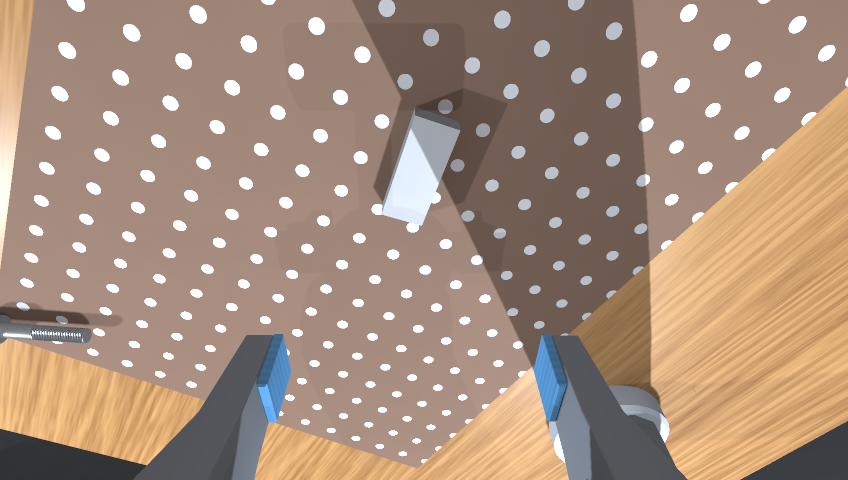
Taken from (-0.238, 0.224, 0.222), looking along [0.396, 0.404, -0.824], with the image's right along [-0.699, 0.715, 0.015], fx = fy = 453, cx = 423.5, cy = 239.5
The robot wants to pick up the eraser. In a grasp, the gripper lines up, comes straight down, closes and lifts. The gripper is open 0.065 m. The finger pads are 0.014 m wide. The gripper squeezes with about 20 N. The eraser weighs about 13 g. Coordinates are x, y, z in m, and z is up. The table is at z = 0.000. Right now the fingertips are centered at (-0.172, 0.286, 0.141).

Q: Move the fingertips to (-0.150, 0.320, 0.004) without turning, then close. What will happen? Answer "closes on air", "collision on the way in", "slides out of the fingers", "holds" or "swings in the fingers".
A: holds

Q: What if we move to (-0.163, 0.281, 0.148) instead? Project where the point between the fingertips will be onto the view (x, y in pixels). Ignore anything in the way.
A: (375, 380)

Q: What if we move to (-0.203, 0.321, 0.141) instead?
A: (588, 356)

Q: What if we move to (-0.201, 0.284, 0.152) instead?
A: (501, 317)

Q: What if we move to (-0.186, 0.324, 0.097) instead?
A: (515, 287)

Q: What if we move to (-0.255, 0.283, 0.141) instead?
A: (709, 122)

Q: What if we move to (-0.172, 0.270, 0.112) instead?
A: (375, 251)
